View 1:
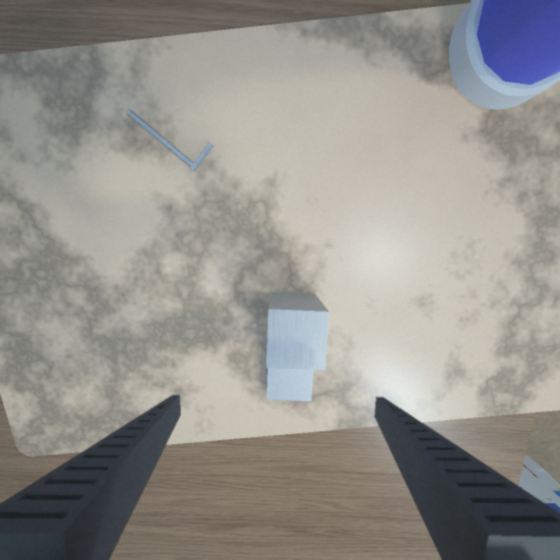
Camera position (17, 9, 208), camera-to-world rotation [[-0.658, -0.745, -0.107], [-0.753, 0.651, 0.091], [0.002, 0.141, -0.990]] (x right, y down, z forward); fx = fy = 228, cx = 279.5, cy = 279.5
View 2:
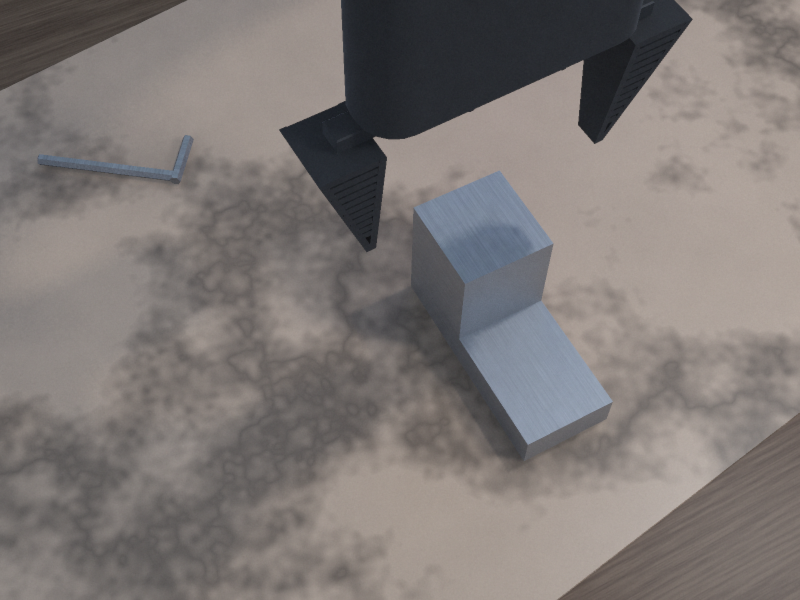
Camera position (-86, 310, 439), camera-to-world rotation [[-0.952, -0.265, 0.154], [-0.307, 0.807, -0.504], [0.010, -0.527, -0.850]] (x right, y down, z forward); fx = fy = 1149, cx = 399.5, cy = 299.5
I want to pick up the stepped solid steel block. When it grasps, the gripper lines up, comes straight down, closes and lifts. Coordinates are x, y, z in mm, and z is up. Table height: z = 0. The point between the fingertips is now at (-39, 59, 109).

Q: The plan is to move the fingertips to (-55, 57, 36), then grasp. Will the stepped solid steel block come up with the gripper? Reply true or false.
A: true
